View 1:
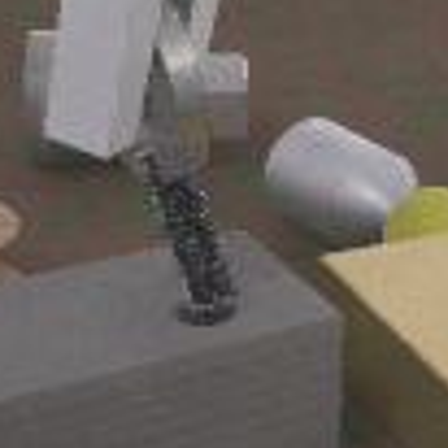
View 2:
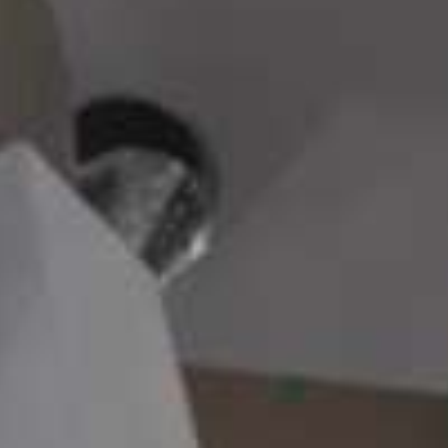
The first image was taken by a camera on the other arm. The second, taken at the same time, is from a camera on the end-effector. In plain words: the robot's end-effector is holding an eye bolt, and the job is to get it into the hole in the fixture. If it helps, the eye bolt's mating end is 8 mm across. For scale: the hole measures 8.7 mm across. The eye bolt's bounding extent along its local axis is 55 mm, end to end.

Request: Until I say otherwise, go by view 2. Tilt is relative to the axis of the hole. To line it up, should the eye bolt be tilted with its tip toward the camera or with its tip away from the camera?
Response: Tilt it 17° with its tip toward the camera.
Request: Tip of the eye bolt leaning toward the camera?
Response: No
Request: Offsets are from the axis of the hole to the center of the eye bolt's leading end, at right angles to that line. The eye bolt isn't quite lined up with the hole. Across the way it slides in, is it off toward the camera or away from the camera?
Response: away
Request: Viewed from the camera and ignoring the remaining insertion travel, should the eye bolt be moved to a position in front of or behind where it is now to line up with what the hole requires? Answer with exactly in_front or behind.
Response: in_front
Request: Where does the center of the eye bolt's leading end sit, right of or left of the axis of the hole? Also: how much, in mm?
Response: 1.4 mm right
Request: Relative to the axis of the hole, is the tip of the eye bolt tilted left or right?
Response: Right
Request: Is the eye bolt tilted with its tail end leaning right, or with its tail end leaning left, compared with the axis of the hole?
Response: Left
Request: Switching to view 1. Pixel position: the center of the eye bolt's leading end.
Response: [214, 301]
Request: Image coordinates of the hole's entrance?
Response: [203, 310]
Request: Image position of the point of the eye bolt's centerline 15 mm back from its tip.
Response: [183, 211]
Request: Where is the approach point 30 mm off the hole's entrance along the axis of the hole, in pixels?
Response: [199, 128]
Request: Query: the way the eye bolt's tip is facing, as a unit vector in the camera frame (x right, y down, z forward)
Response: [0.32, 0.90, 0.28]
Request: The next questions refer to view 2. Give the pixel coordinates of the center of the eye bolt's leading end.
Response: [139, 220]
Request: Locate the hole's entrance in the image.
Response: [122, 176]
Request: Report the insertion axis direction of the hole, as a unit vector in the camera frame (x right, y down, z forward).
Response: [0.20, -0.47, 0.86]
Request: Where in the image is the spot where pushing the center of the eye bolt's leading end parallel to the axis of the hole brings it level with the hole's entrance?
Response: [143, 203]
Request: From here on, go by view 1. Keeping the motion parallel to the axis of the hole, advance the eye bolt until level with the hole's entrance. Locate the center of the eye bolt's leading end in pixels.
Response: [214, 312]
